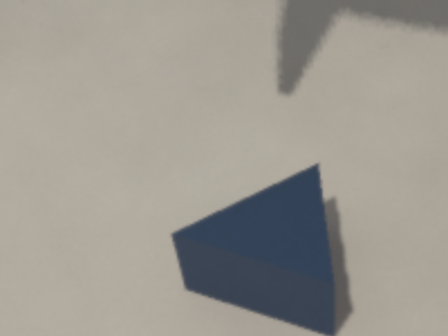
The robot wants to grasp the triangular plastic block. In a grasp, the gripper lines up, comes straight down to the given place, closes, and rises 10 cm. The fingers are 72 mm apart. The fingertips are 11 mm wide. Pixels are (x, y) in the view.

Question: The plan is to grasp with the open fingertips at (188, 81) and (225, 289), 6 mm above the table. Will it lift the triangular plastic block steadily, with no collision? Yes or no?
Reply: No
